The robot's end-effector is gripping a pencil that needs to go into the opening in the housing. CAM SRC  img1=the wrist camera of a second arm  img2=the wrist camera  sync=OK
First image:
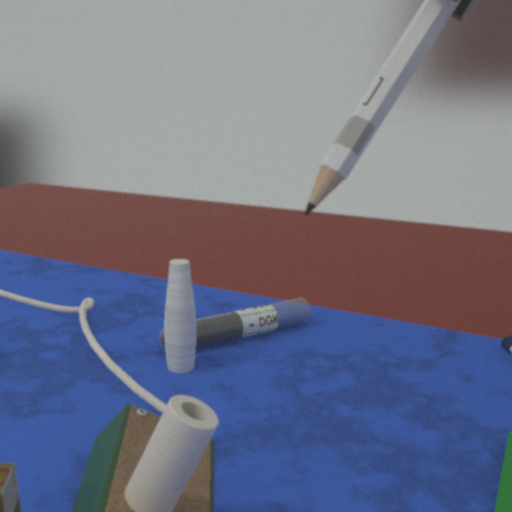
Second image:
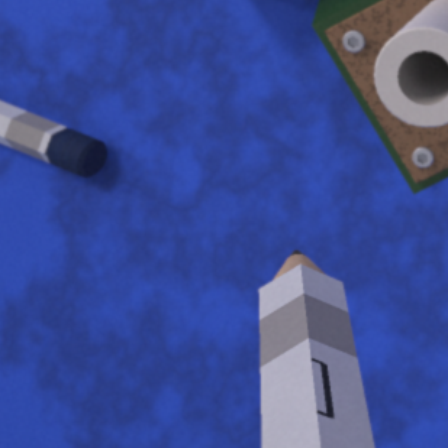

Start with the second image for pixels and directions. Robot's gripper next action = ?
Swing the pencil's rear end 18 degrees to the left, pivoting on its leading end. Move the pencil 1.6 mm to the right and 3.5 mm toward the top of the picture. Then guide it straight in.

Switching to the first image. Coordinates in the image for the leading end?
(305, 214)

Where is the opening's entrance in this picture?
(194, 411)

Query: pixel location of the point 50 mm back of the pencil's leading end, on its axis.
(384, 91)

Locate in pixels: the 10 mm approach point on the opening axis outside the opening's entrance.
(205, 390)

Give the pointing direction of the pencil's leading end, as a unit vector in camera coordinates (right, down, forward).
[-0.54, 0.84, 0.02]

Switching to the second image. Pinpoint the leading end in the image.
(296, 253)

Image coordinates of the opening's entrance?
(425, 78)

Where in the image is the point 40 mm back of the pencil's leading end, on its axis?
(311, 401)

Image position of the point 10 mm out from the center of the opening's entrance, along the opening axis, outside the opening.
(416, 89)

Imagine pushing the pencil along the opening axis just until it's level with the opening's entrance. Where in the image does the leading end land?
(418, 94)

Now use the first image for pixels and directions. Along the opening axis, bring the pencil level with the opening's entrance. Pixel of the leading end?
(199, 417)

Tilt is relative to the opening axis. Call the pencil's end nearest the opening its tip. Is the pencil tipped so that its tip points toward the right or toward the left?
Its tip points toward the left.

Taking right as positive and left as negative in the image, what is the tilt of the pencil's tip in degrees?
-5°
